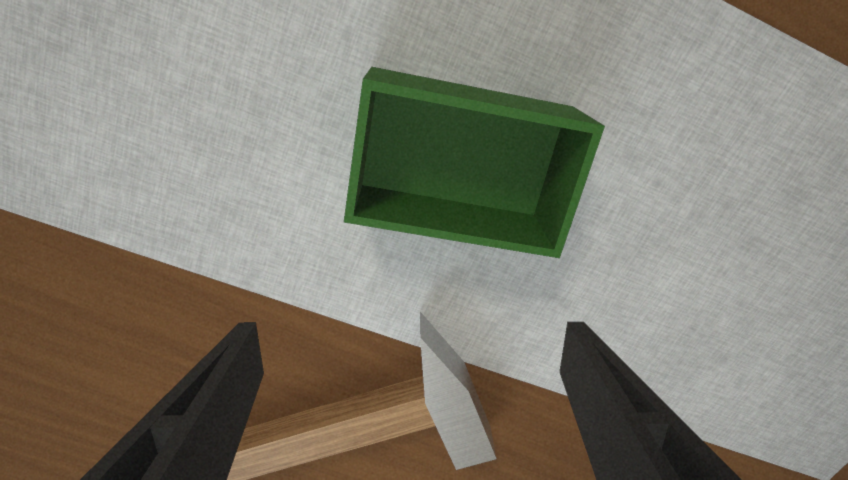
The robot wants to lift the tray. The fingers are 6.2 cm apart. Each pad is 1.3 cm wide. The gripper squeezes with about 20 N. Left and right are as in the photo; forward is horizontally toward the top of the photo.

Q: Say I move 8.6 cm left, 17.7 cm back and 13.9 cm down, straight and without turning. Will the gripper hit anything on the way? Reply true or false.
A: false
